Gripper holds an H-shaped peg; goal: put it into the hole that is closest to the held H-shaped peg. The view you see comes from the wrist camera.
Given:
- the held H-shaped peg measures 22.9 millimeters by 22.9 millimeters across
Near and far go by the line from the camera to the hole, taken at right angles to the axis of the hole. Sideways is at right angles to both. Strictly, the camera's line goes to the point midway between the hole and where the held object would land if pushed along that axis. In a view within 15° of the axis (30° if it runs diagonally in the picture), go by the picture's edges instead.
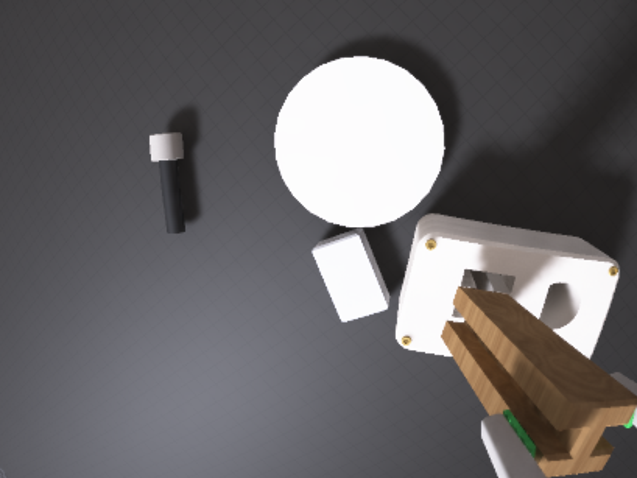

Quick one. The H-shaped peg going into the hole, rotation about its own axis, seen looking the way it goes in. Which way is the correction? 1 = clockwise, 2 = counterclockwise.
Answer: 2
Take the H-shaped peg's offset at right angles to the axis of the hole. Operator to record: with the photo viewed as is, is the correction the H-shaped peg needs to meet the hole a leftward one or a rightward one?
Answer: Rightward
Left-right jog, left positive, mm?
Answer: -6.5 mm
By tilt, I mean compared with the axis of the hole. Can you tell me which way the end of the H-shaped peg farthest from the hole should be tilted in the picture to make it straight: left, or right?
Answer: Left
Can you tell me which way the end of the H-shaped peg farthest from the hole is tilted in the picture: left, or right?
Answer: Right
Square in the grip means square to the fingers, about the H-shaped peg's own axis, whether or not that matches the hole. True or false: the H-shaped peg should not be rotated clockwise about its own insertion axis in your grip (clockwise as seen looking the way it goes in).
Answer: True
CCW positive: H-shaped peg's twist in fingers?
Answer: -21.5°
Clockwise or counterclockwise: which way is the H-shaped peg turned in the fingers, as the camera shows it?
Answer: clockwise
